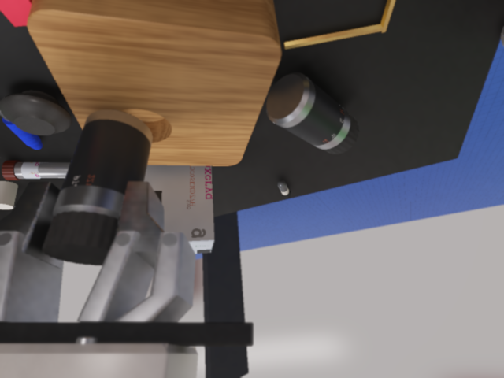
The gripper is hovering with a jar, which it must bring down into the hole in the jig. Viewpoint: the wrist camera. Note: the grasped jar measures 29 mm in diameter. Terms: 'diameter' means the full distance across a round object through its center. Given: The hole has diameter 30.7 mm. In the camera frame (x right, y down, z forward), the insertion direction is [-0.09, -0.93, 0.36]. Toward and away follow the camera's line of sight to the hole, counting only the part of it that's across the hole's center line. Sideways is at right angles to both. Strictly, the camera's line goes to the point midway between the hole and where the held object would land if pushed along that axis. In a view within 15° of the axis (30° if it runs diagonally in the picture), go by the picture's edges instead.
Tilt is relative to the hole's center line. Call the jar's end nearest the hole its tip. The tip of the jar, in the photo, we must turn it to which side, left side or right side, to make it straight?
left
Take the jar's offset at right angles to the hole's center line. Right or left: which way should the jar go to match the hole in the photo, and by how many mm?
Right, 8.7 mm
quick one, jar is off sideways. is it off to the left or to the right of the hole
to the left
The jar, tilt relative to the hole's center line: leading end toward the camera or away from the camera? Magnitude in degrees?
5° away
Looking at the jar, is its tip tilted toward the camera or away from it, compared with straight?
away
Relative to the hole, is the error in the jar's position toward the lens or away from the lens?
Toward the lens
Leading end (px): [121, 128]
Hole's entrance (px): [140, 127]
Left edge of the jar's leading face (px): [91, 122]
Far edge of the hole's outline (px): [138, 142]
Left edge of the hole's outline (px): [107, 123]
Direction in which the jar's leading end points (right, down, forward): [0.00, -0.87, 0.49]
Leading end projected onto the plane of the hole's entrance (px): [122, 117]
